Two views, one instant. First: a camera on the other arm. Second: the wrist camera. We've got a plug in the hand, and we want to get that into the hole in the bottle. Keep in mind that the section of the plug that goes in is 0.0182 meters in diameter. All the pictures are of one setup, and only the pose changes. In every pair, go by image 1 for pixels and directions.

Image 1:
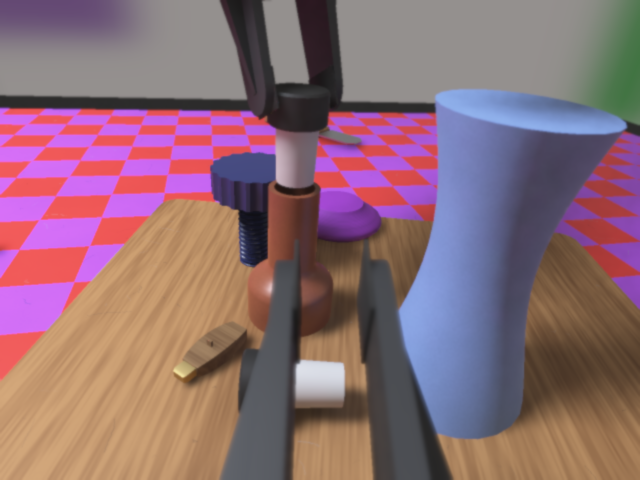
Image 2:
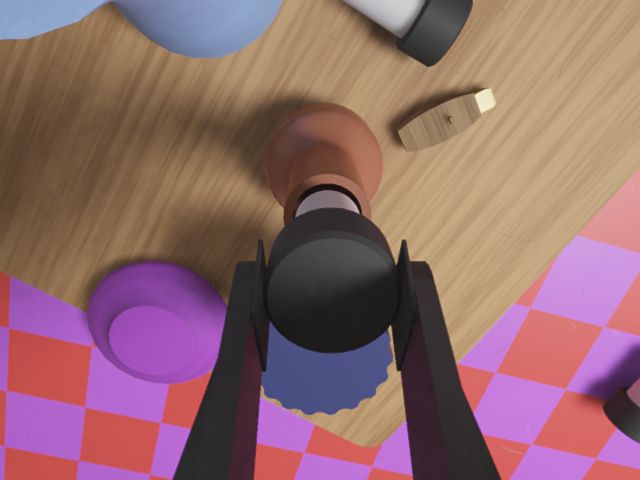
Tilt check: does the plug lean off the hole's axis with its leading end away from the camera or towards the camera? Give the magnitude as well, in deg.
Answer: 0°
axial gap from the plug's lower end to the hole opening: 3 mm

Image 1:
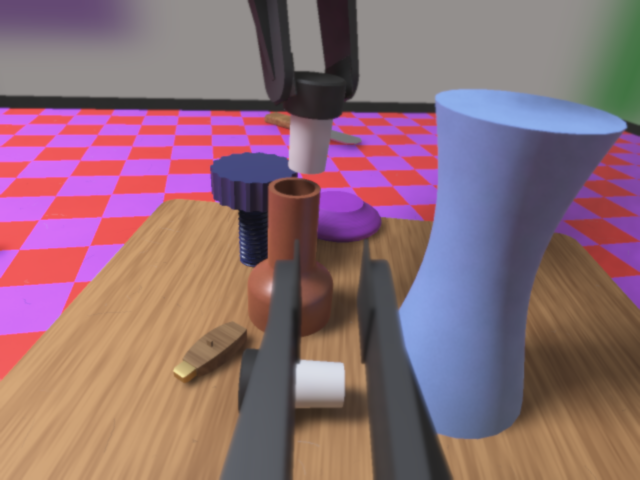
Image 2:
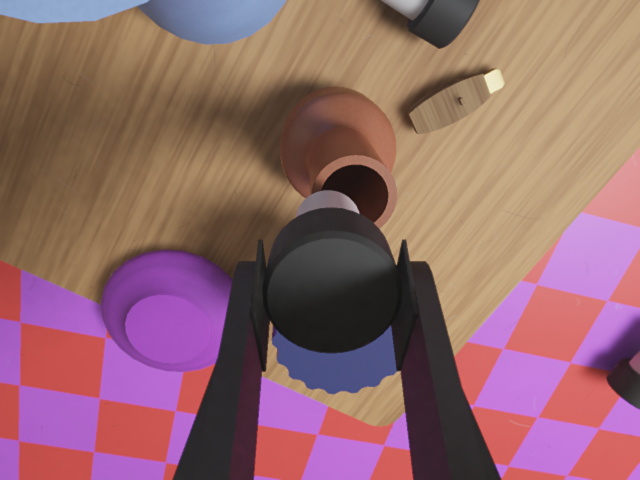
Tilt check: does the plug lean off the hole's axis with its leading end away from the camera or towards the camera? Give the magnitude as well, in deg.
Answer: 0°
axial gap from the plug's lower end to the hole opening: 7 mm

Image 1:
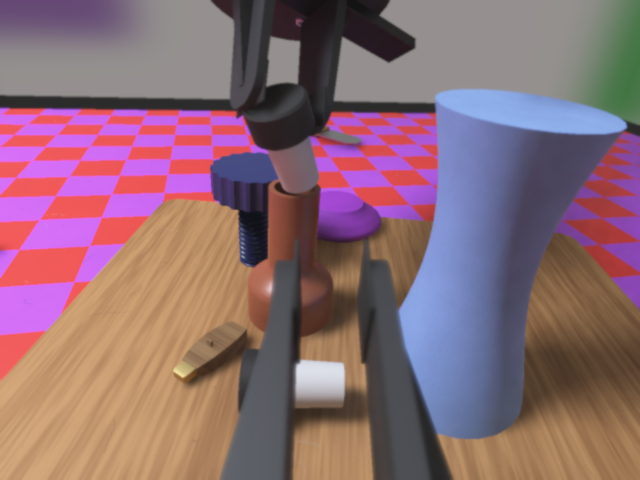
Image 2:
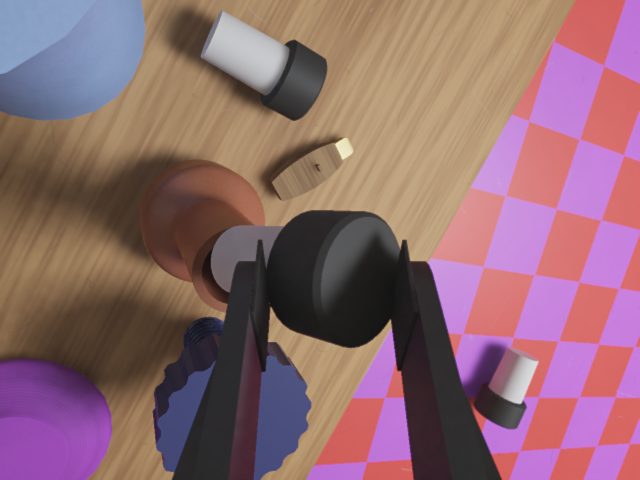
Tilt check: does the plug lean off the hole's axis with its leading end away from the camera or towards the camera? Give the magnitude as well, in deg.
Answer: 17° away
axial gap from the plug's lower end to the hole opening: 5 mm

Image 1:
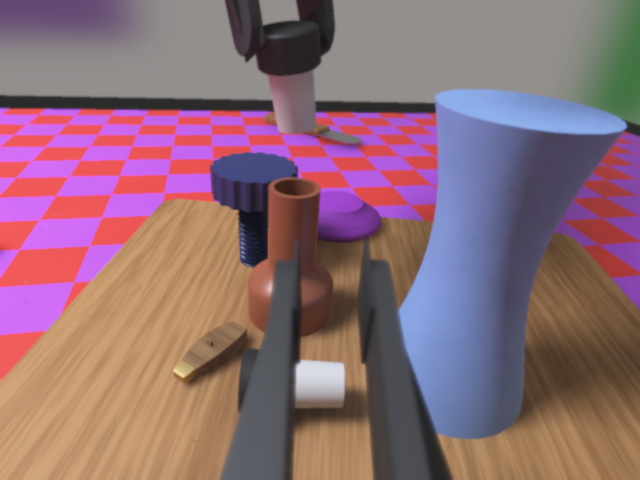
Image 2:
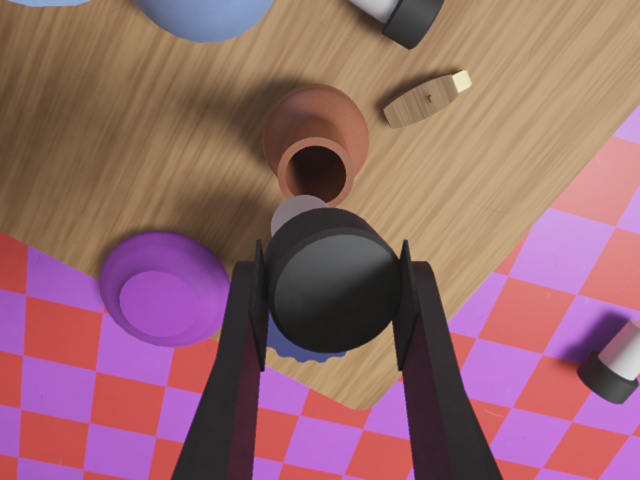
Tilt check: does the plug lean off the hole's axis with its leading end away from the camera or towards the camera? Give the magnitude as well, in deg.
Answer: 7° away
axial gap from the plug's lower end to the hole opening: 26 mm
